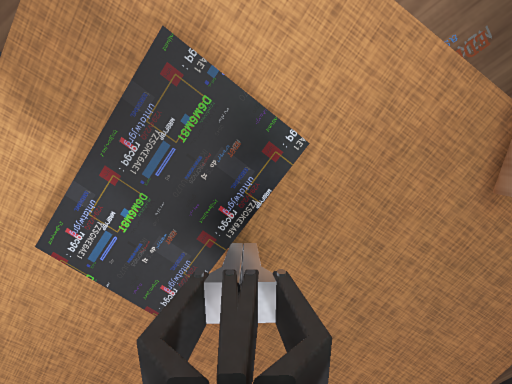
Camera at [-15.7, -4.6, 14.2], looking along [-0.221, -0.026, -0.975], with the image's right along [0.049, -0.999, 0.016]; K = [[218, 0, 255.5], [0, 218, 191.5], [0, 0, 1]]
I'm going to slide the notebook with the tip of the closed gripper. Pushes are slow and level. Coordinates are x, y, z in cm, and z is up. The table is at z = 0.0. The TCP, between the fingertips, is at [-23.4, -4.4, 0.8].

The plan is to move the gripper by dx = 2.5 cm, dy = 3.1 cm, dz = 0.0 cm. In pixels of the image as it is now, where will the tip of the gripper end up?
[197, 221]

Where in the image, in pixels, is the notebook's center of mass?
[170, 194]

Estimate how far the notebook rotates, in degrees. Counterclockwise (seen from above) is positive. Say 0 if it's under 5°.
0
